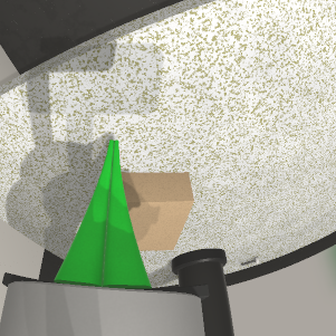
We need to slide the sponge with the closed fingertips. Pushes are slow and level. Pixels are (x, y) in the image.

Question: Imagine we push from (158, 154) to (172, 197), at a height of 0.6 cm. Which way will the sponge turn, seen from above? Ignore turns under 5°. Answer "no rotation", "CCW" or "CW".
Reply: CW
